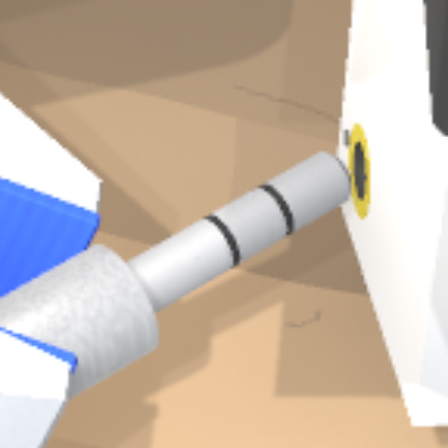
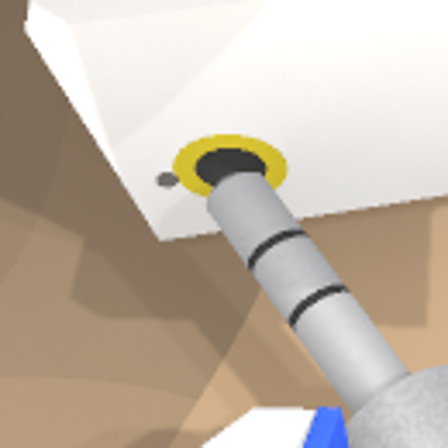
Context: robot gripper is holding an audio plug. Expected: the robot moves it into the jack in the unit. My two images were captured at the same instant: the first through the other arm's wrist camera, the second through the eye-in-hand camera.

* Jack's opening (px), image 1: (359, 171)
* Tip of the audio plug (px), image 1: (339, 172)
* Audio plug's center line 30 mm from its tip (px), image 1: (123, 297)
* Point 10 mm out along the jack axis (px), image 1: (272, 175)
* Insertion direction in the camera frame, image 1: [0.99, -0.05, 0.16]
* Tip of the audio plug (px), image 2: (231, 187)
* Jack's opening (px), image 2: (231, 168)
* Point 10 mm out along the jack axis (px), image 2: (230, 247)
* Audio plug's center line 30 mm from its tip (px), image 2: (395, 411)
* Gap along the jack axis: 0.23 cm
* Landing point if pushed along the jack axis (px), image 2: (231, 169)
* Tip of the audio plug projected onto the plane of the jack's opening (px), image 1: (359, 171)
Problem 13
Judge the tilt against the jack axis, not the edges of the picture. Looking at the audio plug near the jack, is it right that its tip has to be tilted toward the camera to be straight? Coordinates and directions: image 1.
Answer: Yes
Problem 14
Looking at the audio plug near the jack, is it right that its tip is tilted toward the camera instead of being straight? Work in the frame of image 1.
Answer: No
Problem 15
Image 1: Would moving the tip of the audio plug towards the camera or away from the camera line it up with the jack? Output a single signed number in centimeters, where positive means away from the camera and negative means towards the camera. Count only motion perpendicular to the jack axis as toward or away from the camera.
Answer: -0.01
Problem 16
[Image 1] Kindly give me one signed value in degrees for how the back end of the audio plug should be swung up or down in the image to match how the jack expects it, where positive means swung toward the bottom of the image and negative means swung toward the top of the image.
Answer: -24°
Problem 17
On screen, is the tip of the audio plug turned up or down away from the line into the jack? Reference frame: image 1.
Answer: up
